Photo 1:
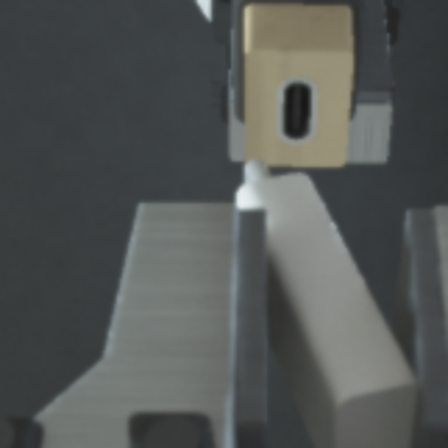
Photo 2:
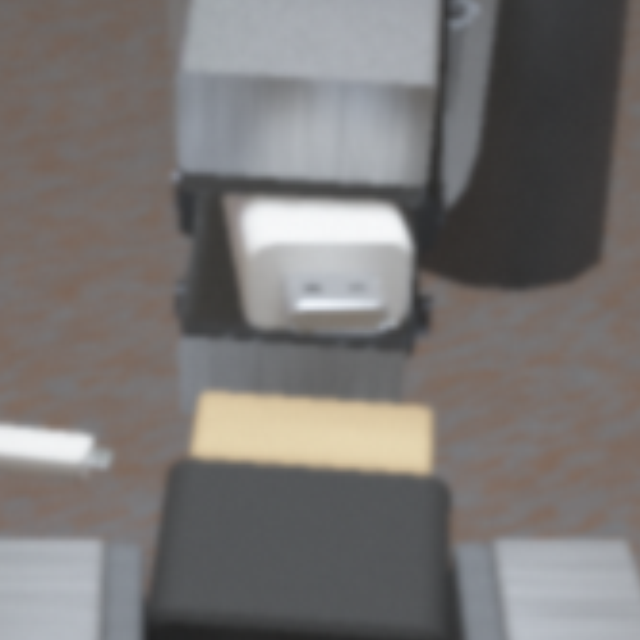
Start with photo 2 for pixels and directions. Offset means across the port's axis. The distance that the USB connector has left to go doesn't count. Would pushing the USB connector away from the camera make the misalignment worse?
No

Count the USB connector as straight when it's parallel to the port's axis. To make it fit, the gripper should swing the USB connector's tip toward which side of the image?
Left

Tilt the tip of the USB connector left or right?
Left

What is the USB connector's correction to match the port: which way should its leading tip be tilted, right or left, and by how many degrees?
Left, 8 degrees

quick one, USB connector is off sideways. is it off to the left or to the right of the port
to the right

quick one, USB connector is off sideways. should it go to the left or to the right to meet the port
to the left

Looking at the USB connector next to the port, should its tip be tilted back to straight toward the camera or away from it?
Its tip should be tilted back away from the camera.
